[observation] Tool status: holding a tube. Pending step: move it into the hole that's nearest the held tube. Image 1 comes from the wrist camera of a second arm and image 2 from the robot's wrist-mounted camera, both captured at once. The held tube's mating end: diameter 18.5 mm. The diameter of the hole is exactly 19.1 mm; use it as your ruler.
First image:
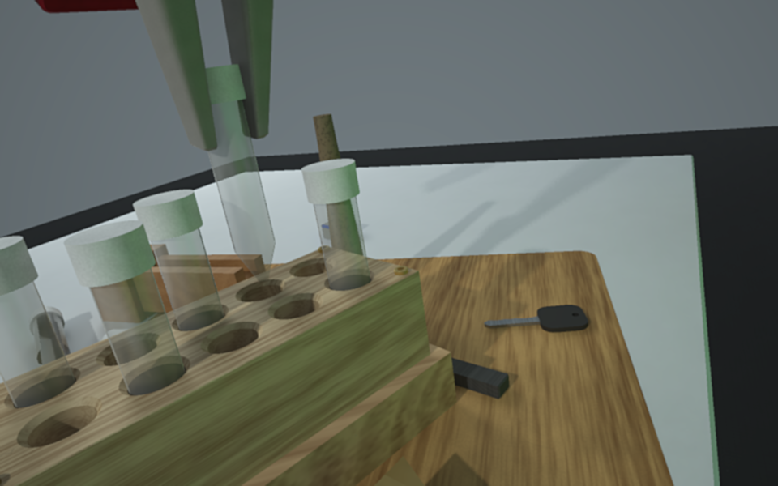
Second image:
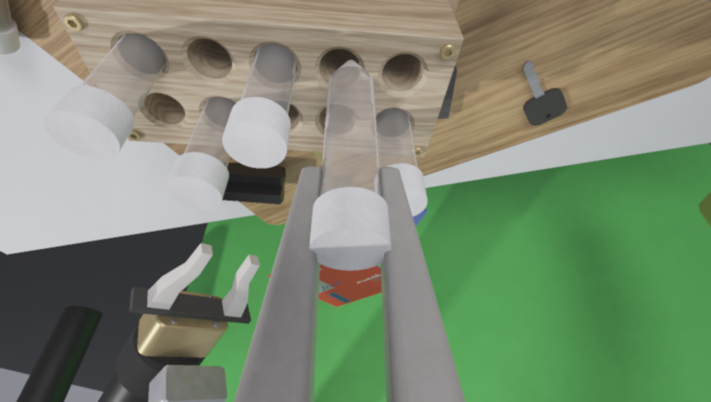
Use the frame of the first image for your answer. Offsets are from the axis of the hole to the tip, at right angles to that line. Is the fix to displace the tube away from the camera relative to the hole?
No
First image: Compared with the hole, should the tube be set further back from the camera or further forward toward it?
Further forward
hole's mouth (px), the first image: (261, 290)
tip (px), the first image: (263, 279)
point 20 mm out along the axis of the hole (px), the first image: (250, 249)
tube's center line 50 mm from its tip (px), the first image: (237, 174)
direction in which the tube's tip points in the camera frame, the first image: [0.14, 0.93, 0.34]
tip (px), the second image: (350, 65)
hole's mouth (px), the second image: (339, 71)
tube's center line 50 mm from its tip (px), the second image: (350, 142)
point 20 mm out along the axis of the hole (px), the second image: (338, 97)
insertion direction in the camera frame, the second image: [-0.01, -0.78, 0.62]
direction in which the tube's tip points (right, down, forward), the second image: [-0.01, -0.78, 0.62]
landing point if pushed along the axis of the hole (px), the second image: (350, 62)
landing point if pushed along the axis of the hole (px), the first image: (264, 283)
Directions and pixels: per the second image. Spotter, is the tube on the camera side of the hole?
Yes
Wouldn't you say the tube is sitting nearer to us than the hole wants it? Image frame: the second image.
Yes
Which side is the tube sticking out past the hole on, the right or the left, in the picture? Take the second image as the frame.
right
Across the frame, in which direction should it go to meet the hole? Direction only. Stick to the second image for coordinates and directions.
left
